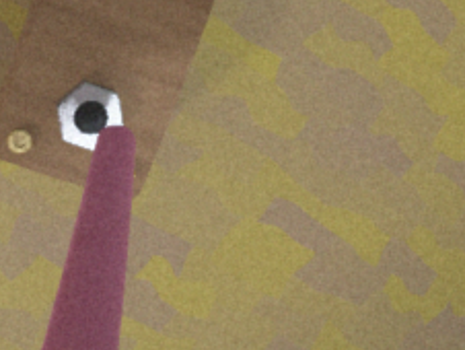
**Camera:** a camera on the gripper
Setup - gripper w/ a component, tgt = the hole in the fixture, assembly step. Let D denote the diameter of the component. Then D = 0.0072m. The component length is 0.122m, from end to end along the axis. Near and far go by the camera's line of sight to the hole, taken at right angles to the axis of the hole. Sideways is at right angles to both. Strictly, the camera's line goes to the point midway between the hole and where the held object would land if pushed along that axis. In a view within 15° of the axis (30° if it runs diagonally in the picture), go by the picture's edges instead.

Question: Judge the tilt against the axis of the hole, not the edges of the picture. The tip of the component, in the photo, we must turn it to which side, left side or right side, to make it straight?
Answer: left

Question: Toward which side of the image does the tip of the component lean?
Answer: Right

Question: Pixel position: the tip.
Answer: (115, 143)

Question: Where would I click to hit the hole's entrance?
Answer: (90, 117)

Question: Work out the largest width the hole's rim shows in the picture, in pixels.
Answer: 36 px

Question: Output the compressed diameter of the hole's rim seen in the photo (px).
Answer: 34 px

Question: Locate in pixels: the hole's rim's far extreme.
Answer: (99, 132)

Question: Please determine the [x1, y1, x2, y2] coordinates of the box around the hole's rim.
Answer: [73, 100, 108, 135]

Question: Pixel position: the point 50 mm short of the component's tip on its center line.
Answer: (94, 274)

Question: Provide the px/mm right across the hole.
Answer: 4.8

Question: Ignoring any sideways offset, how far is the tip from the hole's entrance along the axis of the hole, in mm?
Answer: Unclear from nearly end-on: roughly 15 to 31 mm. A side view would settle it.

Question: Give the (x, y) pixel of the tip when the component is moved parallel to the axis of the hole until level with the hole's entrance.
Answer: (99, 116)

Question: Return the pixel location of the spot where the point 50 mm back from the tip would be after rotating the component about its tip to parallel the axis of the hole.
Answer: (182, 255)

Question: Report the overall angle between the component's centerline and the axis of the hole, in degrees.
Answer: 11.8°
